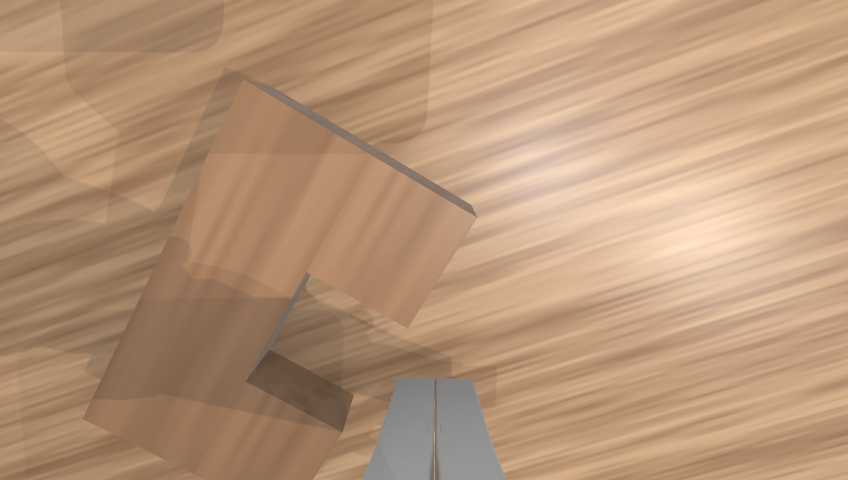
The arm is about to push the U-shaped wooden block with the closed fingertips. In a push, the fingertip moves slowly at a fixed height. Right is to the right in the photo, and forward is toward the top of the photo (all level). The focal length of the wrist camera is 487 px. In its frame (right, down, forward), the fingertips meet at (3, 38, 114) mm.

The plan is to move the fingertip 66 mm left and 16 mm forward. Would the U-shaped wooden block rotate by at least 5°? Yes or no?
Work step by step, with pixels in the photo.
The push goes from (434, 402) to (147, 335).
In the photo, it goes mostly left.
The center of mass is at (268, 305).
The push's line passes below the center of mass.
Pushing left, below the center of mass, turns it clockwise.
Answer: Yes
